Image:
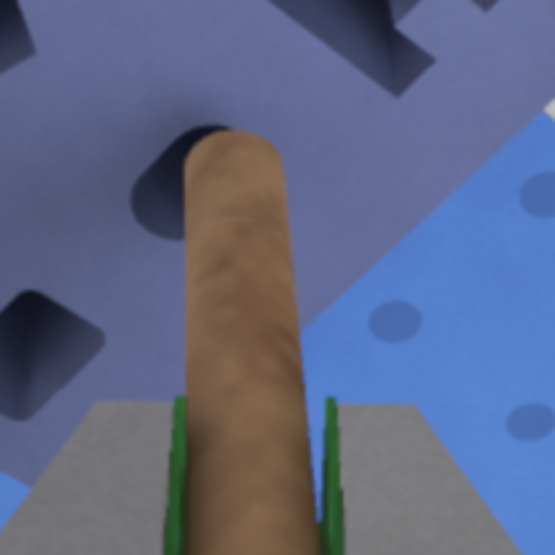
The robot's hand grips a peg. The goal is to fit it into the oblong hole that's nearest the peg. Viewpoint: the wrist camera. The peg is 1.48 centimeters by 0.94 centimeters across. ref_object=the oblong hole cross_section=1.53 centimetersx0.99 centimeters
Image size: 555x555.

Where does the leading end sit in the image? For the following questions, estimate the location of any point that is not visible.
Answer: [234, 192]

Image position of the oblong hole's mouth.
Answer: [195, 184]

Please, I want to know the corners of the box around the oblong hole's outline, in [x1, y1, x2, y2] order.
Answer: [130, 125, 261, 240]

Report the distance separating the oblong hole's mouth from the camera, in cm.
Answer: 15.8 cm

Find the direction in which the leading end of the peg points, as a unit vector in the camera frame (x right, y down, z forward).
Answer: [-0.04, -0.56, 0.83]

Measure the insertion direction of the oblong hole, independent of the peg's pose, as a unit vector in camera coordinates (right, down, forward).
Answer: [-0.03, -0.55, 0.83]

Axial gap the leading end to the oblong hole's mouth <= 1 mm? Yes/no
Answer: no

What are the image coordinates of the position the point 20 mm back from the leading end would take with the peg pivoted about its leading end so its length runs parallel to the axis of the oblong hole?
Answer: [237, 323]

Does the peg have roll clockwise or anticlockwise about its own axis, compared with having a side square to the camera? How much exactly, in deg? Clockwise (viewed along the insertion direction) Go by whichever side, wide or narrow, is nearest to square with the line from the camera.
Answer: 2° clockwise

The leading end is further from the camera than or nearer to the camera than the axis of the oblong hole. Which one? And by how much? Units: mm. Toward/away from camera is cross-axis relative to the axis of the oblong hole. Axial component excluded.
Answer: 4.4 mm nearer

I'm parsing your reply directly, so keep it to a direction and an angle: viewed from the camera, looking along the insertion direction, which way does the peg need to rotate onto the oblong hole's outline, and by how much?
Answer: clockwise 40°

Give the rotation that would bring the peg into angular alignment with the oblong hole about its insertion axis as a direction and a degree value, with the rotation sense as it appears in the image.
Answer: clockwise 40 deg

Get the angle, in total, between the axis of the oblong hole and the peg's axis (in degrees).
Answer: 1
